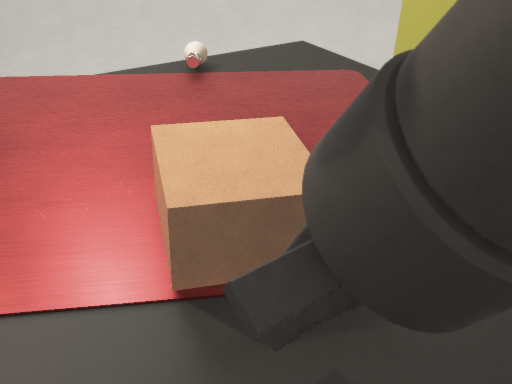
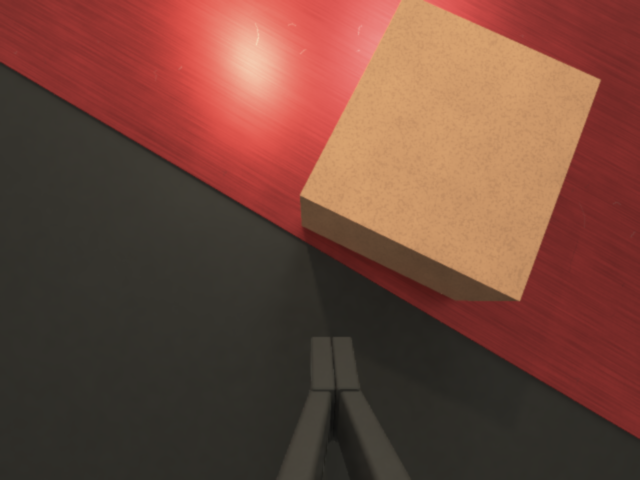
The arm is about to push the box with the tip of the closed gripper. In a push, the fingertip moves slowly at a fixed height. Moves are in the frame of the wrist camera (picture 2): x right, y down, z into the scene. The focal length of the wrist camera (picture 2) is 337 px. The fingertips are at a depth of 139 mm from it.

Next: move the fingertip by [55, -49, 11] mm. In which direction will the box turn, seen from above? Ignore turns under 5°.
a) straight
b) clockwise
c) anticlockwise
c
